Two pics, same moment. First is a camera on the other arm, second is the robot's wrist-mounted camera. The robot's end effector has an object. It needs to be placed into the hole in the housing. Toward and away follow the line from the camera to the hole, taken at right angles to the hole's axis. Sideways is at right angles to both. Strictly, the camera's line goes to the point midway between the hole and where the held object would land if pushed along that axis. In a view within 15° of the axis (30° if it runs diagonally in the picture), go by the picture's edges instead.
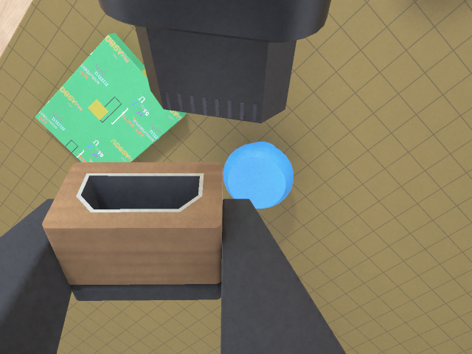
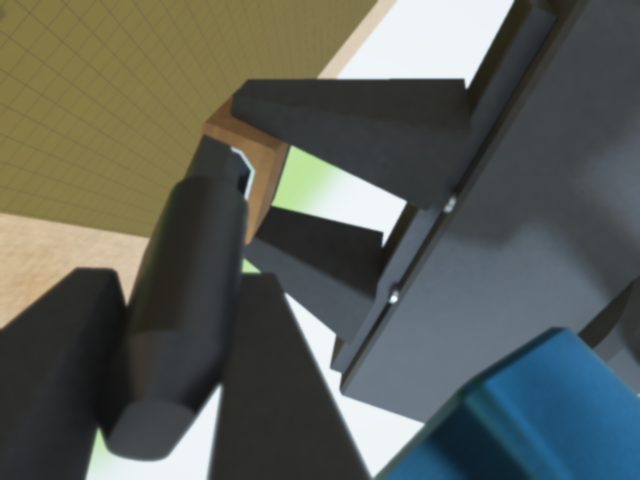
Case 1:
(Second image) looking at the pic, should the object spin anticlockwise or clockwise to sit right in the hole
anticlockwise
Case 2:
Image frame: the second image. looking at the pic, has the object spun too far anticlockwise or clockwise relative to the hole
clockwise
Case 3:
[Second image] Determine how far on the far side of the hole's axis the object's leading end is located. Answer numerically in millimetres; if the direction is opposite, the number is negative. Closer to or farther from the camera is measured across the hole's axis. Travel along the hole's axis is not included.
-14
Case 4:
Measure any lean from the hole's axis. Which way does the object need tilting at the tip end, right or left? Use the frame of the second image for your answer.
Right
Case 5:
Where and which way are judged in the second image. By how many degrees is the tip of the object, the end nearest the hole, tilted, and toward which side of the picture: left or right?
15° to the left
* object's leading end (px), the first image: [217, 97]
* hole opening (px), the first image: [140, 191]
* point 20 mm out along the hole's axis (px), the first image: [122, 96]
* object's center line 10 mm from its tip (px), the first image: [215, 41]
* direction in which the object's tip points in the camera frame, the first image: [-0.01, 0.56, 0.83]
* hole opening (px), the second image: [227, 188]
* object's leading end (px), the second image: [206, 182]
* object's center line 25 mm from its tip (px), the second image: [185, 273]
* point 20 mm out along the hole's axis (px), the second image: [193, 234]
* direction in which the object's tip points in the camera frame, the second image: [-0.03, -0.68, 0.73]
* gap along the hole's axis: 20 mm
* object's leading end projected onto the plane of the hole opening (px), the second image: [241, 138]
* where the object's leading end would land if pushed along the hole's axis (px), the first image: [219, 193]
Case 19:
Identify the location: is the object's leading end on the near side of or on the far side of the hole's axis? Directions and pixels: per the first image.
near side
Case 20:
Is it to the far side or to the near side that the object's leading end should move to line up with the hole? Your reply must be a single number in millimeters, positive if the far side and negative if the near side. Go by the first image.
3
